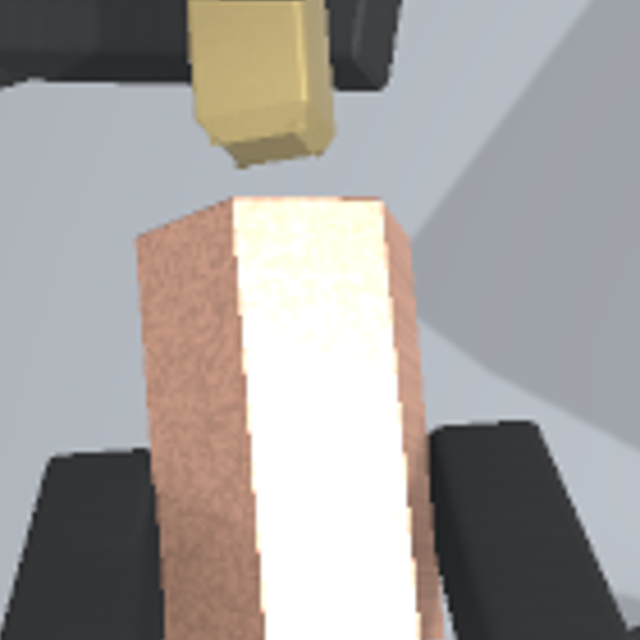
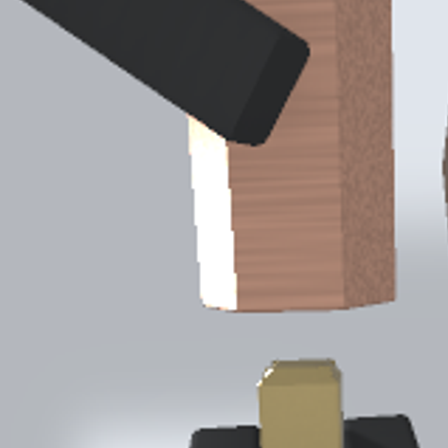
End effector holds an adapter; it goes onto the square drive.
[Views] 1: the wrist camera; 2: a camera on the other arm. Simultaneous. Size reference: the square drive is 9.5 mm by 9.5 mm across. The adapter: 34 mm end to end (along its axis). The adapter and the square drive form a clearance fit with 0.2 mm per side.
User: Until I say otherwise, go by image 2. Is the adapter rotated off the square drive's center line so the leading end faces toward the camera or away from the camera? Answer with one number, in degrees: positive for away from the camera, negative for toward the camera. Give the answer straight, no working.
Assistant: 0
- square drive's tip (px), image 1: x=269, y=150
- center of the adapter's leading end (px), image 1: x=276, y=234
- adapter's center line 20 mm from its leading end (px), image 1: x=295, y=480
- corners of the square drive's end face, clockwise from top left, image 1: x=207, y=142, x=302, y=126, x=327, y=157, x=238, y=171
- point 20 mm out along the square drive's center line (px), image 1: x=288, y=393
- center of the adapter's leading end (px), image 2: x=298, y=304
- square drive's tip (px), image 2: x=300, y=363
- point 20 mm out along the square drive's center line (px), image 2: x=292, y=188
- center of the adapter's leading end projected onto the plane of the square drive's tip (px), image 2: x=301, y=363
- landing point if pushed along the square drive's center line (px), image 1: x=269, y=150
